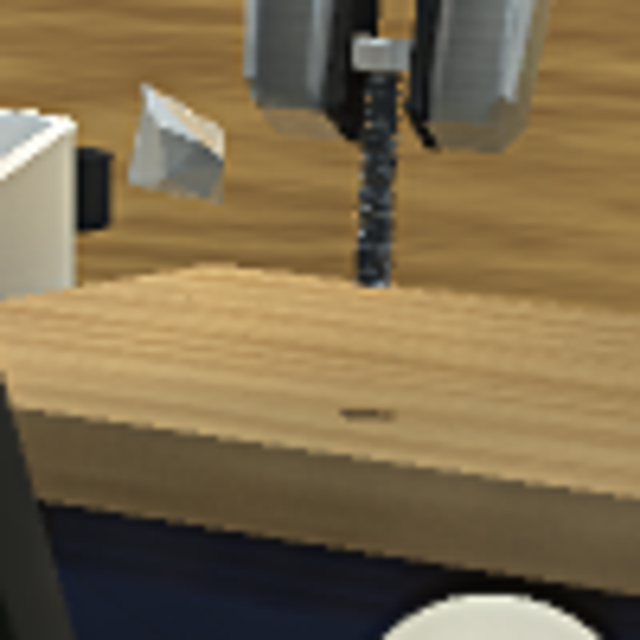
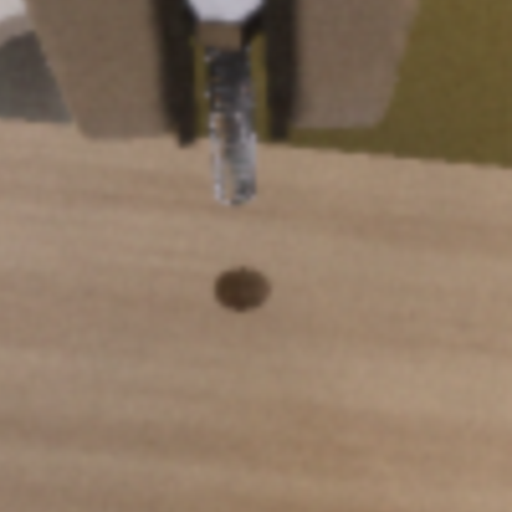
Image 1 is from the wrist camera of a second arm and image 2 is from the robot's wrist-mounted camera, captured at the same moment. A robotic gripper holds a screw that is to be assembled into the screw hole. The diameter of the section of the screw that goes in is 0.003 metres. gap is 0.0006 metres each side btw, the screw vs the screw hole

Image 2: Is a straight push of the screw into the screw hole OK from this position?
Yes. It's lined up and straight, so push it straight in.
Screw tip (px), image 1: (372, 285)
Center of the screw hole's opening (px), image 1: (367, 415)
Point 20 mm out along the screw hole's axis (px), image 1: (381, 140)
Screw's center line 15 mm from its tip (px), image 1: (383, 74)
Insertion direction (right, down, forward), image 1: [-0.07, 0.96, 0.28]
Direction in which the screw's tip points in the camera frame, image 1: [-0.07, 0.96, 0.28]
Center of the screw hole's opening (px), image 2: (241, 289)
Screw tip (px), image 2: (236, 192)
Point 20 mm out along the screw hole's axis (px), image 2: (230, 86)
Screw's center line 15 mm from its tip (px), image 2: (226, 28)
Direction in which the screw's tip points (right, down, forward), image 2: [0.01, 0.74, 0.67]
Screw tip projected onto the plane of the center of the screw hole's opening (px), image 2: (241, 284)
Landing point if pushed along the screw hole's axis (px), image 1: (366, 416)
